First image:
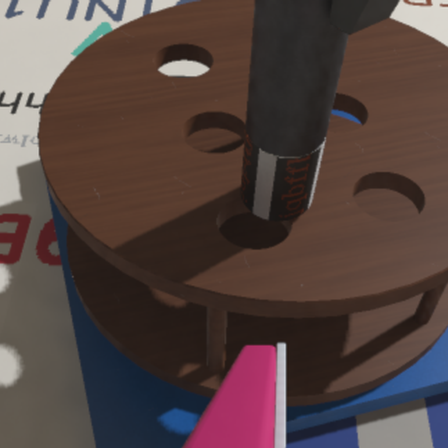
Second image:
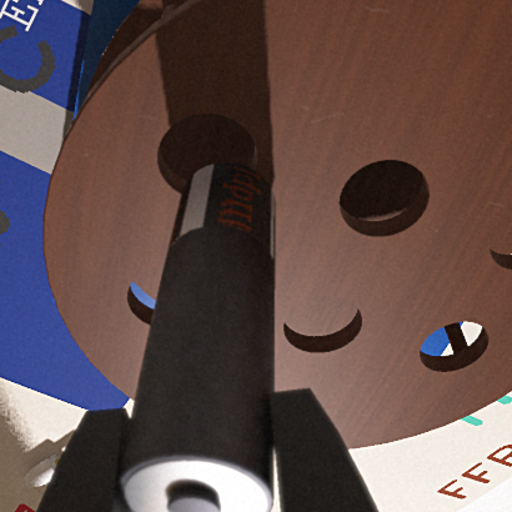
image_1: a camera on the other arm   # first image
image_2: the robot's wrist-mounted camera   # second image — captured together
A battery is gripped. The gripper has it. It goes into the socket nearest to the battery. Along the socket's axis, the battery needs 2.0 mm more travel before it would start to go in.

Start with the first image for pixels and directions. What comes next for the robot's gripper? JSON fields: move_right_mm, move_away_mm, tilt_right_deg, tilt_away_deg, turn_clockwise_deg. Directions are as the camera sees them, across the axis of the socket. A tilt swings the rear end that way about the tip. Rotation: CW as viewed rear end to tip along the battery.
{"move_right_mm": -4.7, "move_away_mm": -8.4, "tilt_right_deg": -1, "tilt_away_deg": 5, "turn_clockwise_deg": 0}
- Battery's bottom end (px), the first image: (276, 194)
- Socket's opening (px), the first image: (254, 221)
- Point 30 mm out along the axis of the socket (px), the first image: (263, 117)
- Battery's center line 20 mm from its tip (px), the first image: (285, 132)
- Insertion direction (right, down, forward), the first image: [-0.02, 0.57, 0.82]
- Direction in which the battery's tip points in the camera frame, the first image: [-0.03, 0.49, 0.87]
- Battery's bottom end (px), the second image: (227, 203)
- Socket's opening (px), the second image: (207, 158)
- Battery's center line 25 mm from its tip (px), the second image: (218, 284)
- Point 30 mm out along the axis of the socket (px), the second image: (204, 258)
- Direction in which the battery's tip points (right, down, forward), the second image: [0.00, -0.64, 0.76]
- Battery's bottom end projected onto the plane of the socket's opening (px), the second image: (227, 197)
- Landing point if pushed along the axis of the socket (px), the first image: (275, 200)
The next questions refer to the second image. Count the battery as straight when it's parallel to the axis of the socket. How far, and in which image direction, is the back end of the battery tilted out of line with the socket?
5° to the left
